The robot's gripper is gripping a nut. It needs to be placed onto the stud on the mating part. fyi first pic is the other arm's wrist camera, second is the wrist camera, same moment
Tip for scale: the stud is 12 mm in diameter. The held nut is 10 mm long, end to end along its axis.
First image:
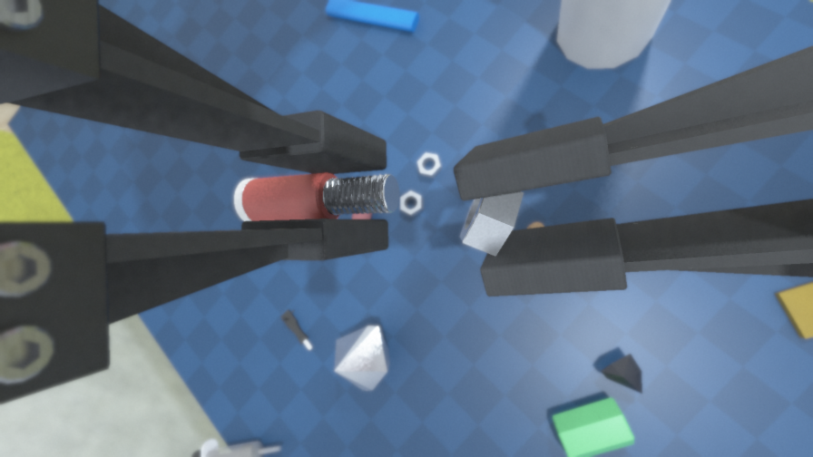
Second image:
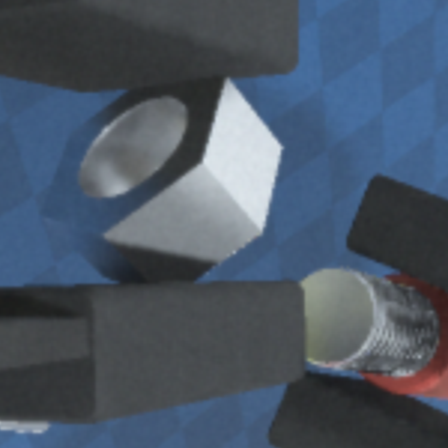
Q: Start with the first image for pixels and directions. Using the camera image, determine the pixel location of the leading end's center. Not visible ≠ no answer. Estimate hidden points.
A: [473, 209]
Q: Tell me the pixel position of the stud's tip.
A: [392, 193]
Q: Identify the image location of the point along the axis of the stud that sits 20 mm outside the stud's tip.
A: [457, 189]
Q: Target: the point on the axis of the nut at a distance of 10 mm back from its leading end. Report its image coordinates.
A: [505, 222]
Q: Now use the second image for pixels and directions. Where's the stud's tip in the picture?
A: [329, 315]
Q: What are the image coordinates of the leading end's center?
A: [193, 214]
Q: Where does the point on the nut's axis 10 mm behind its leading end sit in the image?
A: [133, 148]
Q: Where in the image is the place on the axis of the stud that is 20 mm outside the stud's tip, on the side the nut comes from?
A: [244, 296]
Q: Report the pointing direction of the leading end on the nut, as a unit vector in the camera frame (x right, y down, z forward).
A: [0.50, 0.58, 0.64]
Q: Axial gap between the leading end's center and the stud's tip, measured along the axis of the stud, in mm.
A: 22.6 mm
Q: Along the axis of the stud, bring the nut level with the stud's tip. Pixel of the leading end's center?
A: [294, 248]
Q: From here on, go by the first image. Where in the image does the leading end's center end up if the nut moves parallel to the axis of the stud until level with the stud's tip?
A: [402, 212]
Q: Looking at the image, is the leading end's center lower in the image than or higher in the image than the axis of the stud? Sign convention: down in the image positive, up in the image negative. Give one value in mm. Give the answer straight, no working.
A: 6.0
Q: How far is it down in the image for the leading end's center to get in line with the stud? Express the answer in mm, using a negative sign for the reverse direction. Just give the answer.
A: -6.0
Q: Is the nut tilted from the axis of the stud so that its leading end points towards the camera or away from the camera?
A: towards
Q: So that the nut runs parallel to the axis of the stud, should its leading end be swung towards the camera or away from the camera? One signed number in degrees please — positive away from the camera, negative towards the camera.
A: 21
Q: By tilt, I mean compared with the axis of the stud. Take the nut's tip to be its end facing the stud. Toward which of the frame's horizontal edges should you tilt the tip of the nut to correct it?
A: Toward the bottom edge
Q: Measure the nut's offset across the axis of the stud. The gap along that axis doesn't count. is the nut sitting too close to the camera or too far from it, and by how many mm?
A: too far from the camera, 7.1 mm
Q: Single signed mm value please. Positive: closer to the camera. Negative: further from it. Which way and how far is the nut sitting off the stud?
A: -7.1
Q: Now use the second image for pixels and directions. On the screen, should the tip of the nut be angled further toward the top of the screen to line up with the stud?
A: Yes
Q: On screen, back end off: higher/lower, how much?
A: Higher, 26°
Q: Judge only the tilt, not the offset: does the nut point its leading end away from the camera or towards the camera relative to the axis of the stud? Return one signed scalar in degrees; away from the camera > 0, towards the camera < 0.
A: -19
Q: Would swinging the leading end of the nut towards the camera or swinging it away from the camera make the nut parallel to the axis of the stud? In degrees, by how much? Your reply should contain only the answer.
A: 19° away
